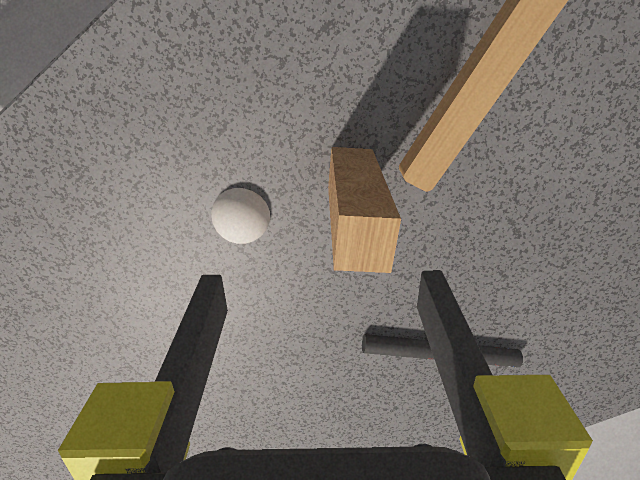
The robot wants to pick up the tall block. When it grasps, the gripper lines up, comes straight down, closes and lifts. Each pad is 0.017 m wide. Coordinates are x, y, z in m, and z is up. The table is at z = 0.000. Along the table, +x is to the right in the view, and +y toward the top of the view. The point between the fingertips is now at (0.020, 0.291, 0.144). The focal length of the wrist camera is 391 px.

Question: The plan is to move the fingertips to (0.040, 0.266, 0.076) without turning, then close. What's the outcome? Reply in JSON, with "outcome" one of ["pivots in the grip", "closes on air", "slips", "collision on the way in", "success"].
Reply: {"outcome": "success"}
